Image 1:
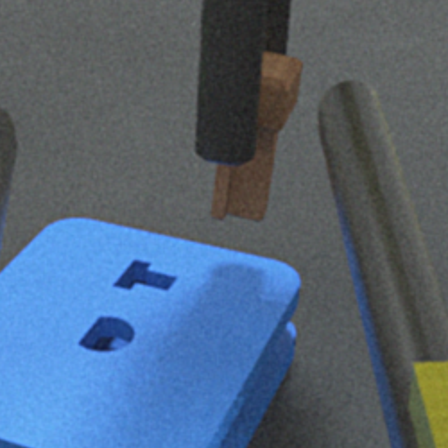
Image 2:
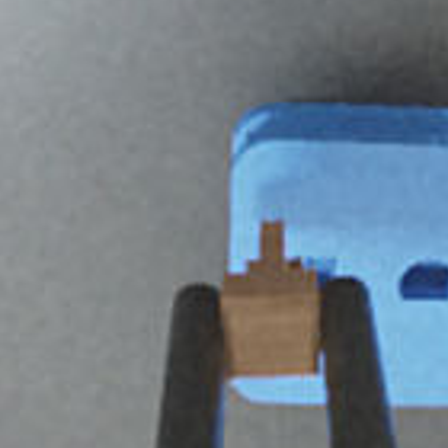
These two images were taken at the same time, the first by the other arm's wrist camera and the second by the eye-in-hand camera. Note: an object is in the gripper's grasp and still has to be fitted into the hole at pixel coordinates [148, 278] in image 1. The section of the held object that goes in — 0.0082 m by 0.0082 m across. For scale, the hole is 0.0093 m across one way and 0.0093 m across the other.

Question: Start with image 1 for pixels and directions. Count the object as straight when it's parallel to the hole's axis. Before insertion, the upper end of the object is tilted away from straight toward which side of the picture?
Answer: Right
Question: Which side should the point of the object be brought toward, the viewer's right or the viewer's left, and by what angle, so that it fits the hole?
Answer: The viewer's right, 4.5°
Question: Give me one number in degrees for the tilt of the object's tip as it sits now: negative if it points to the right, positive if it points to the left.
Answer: +4.5°
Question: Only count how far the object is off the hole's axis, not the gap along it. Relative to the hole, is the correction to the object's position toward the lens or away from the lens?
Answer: Toward the lens
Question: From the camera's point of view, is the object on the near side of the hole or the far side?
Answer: The far side.
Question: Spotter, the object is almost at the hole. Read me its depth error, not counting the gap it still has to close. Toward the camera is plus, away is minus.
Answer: -2.6 mm
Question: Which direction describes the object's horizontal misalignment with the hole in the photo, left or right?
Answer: Right
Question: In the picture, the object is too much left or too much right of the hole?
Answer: Too much right
